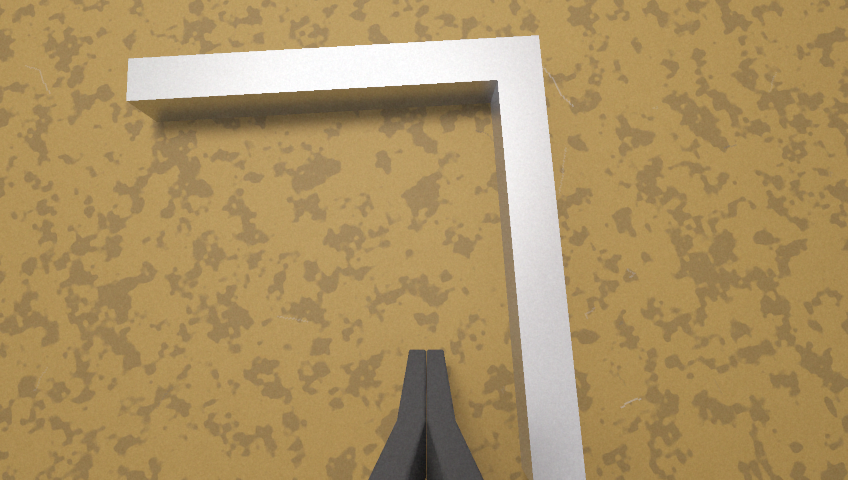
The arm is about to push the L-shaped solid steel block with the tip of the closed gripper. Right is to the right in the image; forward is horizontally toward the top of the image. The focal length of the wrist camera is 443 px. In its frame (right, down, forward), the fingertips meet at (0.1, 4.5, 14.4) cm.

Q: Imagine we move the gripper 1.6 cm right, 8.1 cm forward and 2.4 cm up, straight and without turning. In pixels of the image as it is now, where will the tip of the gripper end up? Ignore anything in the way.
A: (479, 109)

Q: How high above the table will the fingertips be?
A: 3.4 cm

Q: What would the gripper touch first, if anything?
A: Nothing
